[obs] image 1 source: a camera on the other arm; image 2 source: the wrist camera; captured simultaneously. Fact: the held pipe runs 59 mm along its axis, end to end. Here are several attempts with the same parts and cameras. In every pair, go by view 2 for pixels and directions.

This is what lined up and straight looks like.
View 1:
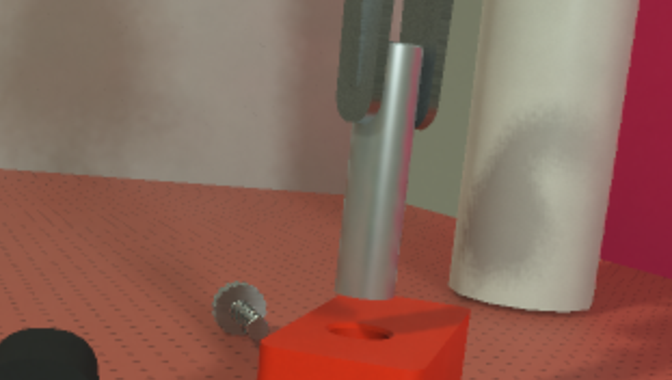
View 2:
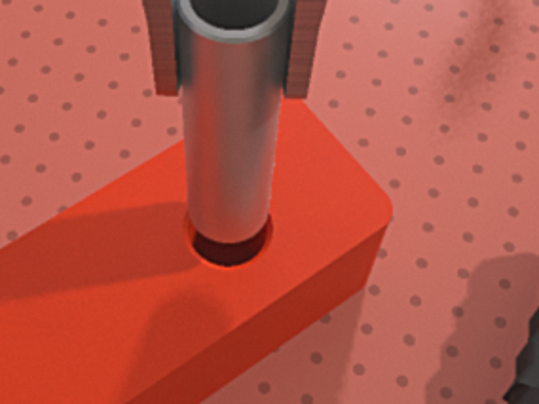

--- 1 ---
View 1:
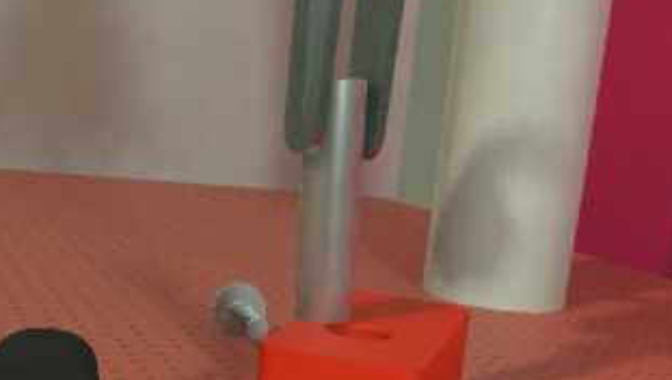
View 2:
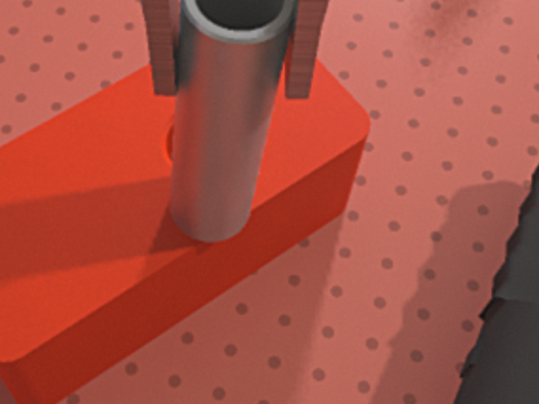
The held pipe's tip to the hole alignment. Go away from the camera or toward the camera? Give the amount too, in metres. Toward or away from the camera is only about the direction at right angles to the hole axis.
away, 0.0135 m
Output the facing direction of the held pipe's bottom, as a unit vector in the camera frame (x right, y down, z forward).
[-0.05, 0.52, 0.85]

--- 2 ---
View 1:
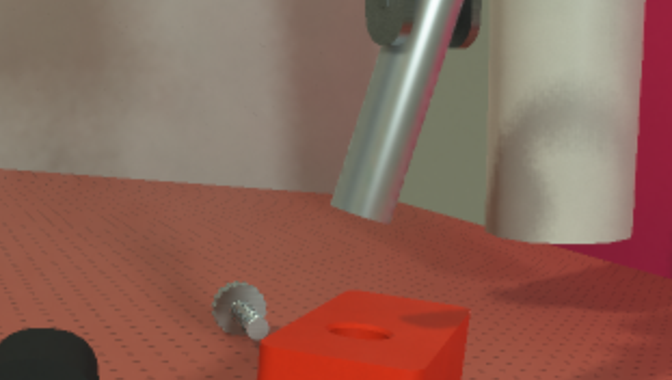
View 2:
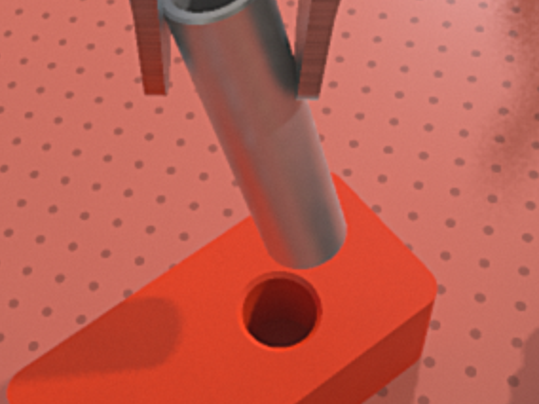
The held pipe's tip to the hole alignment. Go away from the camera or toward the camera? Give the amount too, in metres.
toward, 0.0017 m
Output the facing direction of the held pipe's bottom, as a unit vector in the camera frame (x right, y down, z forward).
[0.29, 0.63, 0.72]

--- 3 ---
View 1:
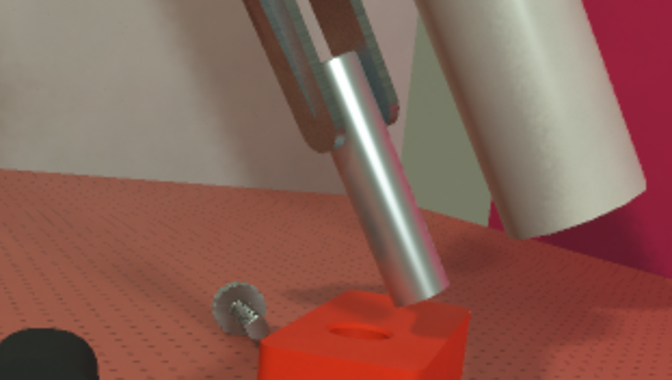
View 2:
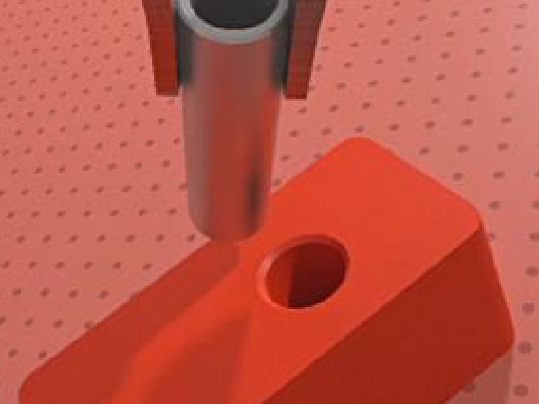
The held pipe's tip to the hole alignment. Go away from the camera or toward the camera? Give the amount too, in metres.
toward, 0.0121 m
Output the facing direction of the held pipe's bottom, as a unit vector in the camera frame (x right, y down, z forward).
[0.02, 0.53, 0.85]

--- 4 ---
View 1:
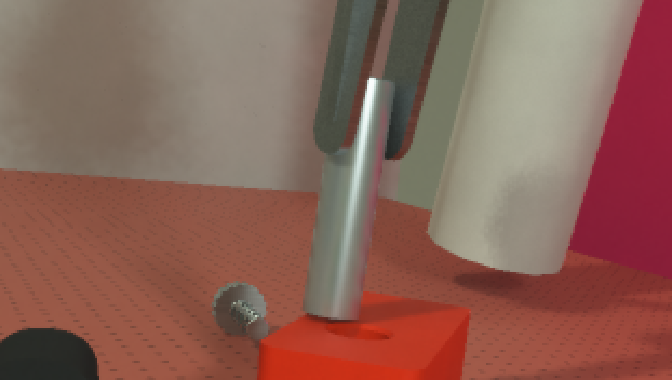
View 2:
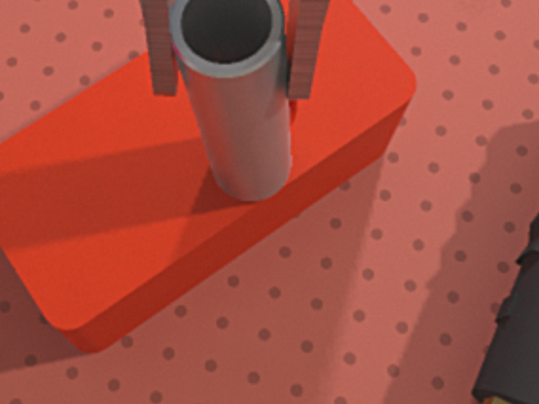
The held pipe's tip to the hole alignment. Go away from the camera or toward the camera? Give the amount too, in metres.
away, 0.0122 m
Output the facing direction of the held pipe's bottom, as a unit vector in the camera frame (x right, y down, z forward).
[0.11, 0.34, 0.93]

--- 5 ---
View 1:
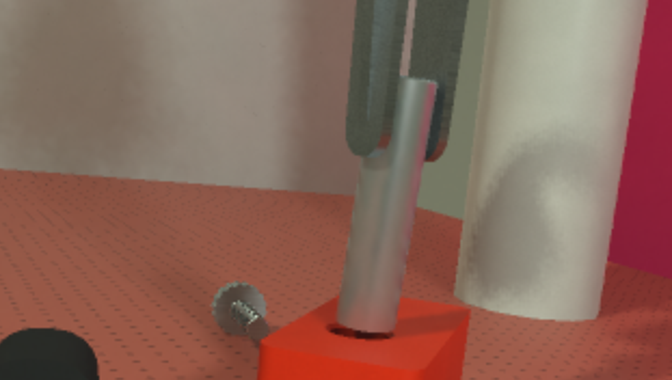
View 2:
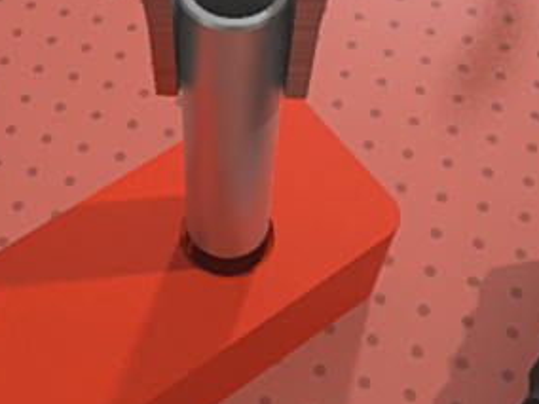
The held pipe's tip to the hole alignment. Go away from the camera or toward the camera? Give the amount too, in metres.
toward, 0.0017 m
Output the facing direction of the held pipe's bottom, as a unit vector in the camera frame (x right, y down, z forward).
[0.01, 0.59, 0.81]
